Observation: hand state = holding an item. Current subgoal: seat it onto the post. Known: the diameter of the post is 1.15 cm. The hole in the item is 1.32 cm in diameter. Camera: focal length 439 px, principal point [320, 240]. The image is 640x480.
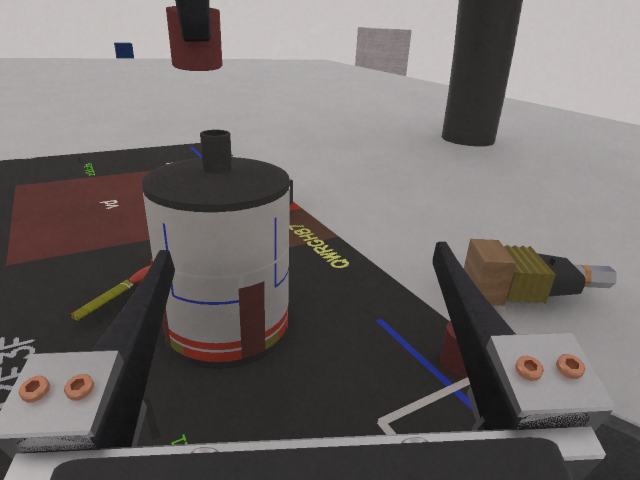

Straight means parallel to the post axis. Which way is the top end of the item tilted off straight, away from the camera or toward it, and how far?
Toward the camera, 7 degrees
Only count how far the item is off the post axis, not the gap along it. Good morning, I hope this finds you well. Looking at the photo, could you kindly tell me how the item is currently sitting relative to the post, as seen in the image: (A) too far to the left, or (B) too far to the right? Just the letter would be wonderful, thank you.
A
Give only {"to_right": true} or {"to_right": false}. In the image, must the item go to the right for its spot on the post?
{"to_right": true}
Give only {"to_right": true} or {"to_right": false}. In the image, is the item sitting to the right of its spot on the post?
{"to_right": false}
